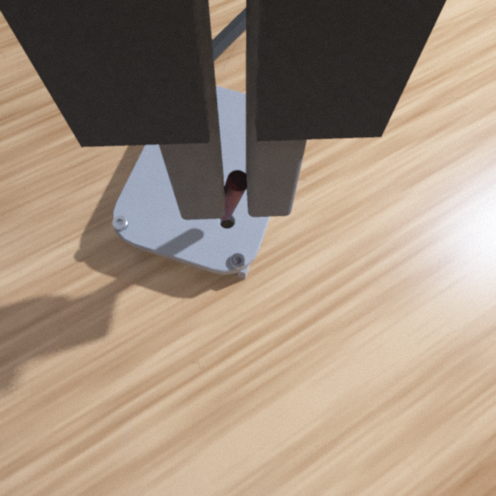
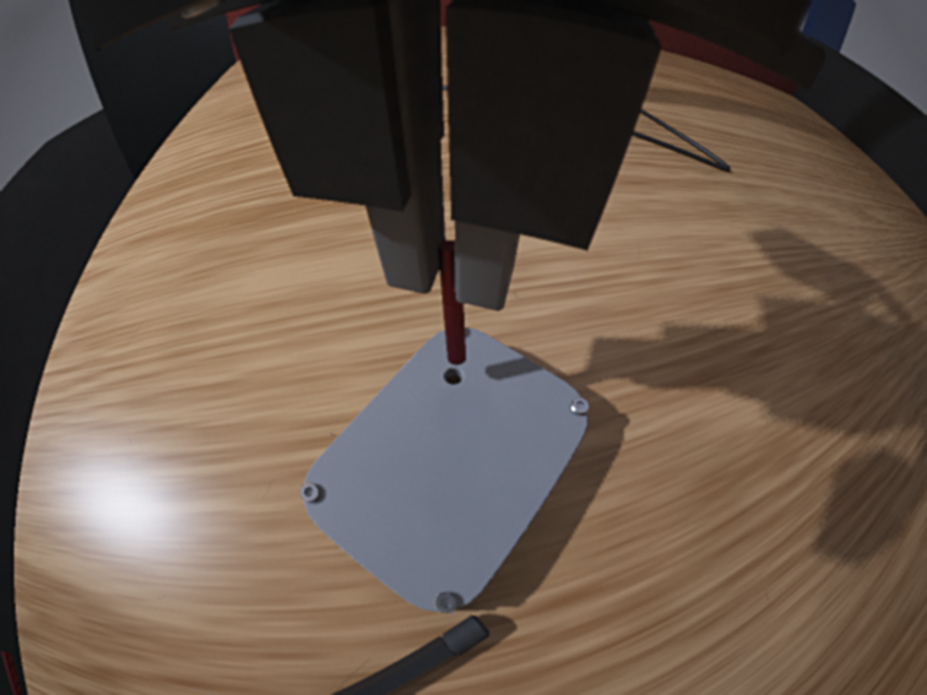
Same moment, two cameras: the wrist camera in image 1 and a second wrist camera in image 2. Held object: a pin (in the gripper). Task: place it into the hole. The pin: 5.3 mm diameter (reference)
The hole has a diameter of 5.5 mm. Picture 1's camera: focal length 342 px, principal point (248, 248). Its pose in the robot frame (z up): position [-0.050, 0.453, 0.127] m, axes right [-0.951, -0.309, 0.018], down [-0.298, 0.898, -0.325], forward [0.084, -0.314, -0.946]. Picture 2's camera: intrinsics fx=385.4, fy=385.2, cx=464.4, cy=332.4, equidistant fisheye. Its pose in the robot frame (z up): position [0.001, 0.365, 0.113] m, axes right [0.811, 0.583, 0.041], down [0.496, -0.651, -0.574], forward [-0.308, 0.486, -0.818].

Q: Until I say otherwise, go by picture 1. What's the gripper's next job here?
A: Swing the pin's top 7° left and 13° away from the camera, pivoting on its tip. Move the pin 1 mm right and 1 mm away from the camera. Then guide it straight in.

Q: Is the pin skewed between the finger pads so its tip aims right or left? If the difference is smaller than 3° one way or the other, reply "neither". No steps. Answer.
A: left

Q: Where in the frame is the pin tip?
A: (224, 212)

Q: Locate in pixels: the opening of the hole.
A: (226, 221)

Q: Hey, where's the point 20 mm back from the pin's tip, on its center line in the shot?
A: (231, 196)

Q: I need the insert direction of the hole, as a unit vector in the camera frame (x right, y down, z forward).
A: [-0.02, 0.32, 0.95]

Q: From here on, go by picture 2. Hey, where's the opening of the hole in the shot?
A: (453, 375)

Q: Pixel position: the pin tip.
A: (456, 358)

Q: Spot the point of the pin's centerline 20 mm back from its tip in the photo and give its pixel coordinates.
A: (452, 298)

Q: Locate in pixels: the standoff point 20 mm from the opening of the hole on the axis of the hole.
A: (455, 337)

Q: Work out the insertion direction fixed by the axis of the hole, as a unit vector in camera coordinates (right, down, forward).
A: [-0.04, 0.57, 0.82]

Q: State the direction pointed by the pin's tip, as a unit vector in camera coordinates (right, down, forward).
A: [0.03, 0.75, 0.66]

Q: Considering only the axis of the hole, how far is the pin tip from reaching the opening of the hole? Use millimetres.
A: 9 mm

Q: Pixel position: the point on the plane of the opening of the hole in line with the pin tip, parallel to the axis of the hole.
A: (456, 374)

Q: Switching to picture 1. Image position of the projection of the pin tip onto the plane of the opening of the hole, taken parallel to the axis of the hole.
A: (225, 223)

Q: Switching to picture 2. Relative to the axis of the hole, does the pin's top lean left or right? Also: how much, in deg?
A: 5° left
